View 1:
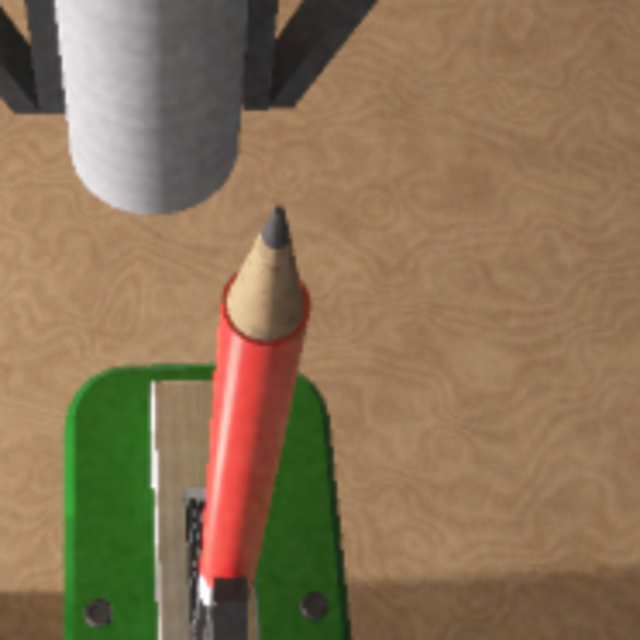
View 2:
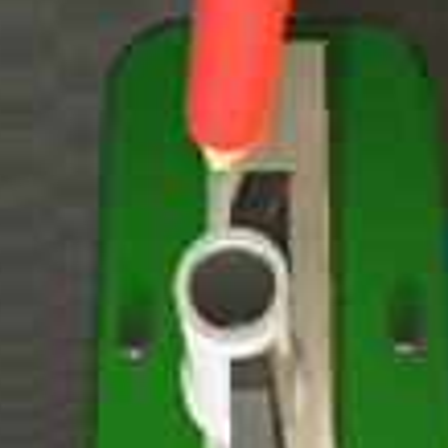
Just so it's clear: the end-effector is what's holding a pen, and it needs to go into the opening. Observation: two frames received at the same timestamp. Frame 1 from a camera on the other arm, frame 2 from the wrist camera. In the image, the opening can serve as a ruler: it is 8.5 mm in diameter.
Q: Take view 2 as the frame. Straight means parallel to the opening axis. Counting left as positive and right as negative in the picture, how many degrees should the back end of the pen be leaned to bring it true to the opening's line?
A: 5°
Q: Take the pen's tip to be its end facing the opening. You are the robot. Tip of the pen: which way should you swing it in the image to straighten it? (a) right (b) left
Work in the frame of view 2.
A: a
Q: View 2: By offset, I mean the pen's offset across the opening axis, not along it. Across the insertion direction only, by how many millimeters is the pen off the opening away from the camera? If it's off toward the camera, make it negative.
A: +8.5 mm
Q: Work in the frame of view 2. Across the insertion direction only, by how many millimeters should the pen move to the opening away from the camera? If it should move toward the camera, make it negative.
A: -8.5 mm
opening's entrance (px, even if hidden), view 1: [155, 142]
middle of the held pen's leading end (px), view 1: [279, 209]
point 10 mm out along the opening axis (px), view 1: [156, 222]
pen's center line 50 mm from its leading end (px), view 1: [247, 437]
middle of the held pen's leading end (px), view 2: [218, 174]
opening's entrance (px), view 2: [232, 284]
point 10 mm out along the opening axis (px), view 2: [227, 254]
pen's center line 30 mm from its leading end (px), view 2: [233, 55]
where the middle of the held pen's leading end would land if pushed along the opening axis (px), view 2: [221, 197]
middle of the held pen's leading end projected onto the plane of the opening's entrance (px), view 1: [285, 154]
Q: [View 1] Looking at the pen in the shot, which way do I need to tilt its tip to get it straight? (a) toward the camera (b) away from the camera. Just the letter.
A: b
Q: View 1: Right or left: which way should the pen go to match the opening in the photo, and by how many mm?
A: Left, 8.5 mm
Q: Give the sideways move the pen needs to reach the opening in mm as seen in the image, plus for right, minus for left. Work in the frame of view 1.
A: -8.5 mm
